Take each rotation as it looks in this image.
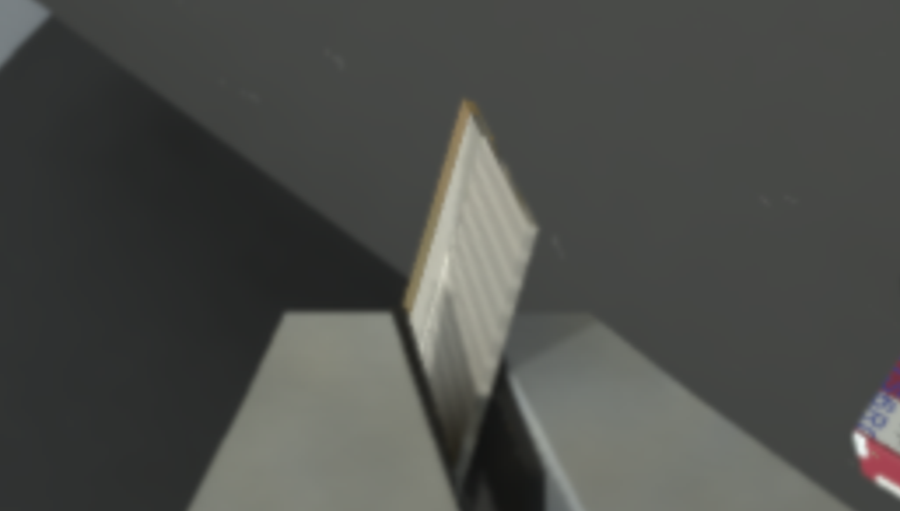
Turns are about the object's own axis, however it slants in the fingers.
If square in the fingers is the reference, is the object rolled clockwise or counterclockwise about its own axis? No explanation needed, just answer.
clockwise
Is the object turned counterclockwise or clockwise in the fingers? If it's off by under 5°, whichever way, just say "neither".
clockwise
